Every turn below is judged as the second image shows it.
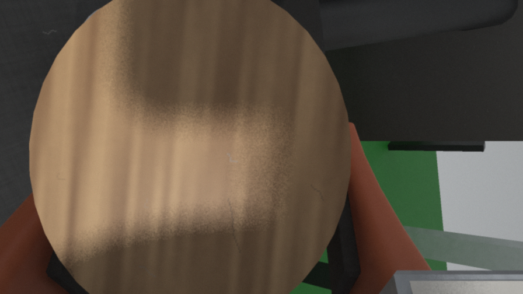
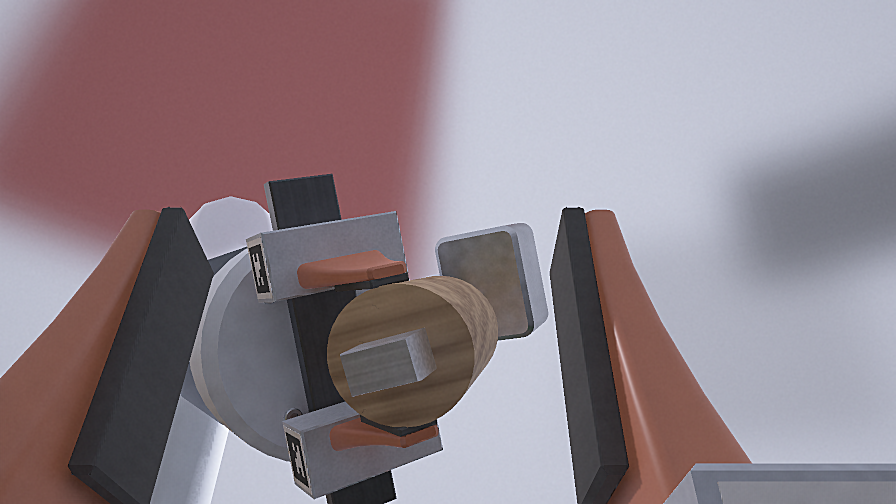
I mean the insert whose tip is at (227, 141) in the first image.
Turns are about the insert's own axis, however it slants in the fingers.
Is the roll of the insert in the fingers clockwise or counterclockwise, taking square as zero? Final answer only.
Counterclockwise
